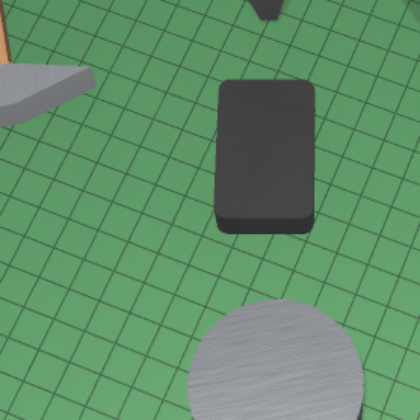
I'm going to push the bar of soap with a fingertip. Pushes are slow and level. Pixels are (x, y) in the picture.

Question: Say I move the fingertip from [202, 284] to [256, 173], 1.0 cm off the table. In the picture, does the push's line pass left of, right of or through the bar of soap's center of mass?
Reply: Through it

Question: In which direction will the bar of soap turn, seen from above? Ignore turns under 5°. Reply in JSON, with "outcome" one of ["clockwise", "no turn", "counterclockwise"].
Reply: {"outcome": "no turn"}
